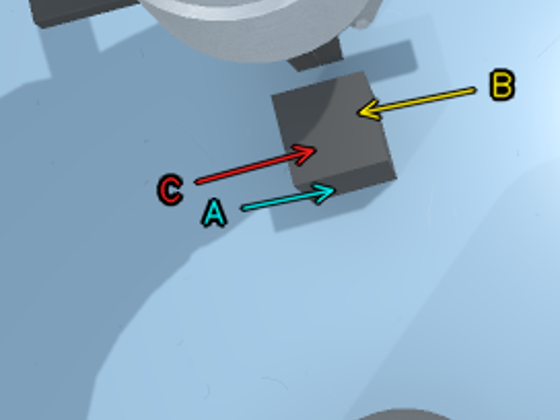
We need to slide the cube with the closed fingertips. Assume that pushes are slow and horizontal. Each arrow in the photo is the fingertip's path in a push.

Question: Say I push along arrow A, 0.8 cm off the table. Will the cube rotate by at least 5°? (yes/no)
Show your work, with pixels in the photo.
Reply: The push goes from (243, 208) to (332, 190).
In the photo, it goes mostly right.
The center of mass is at (336, 139). Projected to the push's height, it's at (340, 144).
The push's line passes below the center of mass.
Pushing right, below the center of mass, turns it counterclockwise.
Answer: yes
